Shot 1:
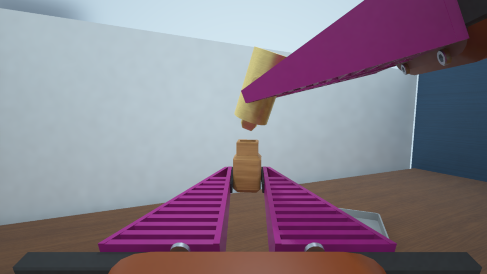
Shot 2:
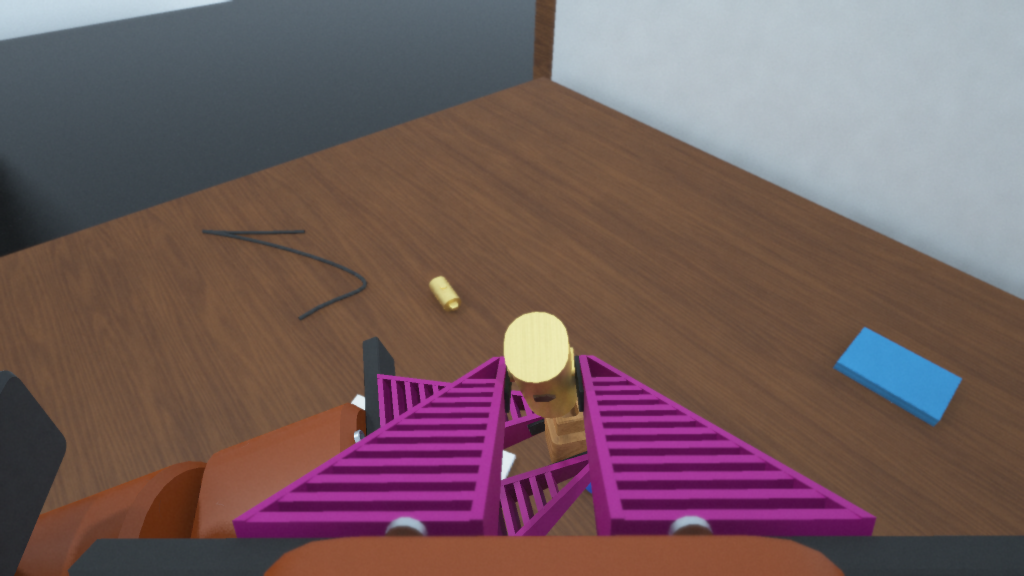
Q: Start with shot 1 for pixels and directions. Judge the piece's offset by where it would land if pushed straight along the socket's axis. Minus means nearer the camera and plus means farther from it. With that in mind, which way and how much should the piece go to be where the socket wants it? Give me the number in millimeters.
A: +3.6 mm
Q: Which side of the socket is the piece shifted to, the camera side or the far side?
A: The camera side, 3.6 mm.
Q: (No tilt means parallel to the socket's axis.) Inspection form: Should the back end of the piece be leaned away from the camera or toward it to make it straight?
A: The back end should be leaned 10.6° away from the camera.
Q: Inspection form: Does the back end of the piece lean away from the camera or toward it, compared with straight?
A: The back end leans 10.6° toward the camera.
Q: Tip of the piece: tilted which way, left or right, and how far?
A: 16.5° to the left
